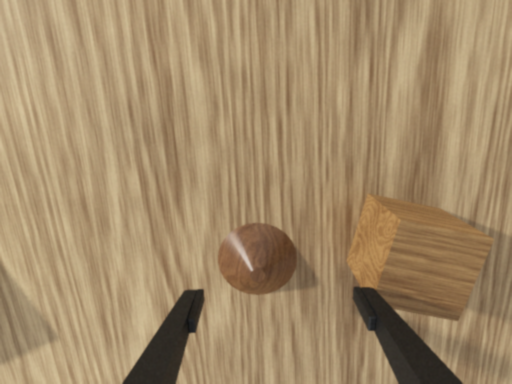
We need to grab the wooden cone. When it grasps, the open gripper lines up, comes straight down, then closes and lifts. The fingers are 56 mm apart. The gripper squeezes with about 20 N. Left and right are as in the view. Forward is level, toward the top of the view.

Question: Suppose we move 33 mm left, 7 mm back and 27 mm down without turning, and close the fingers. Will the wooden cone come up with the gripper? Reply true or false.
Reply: false

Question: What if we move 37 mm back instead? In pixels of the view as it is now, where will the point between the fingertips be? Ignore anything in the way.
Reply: (276, 373)

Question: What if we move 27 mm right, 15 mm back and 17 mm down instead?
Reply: (336, 300)
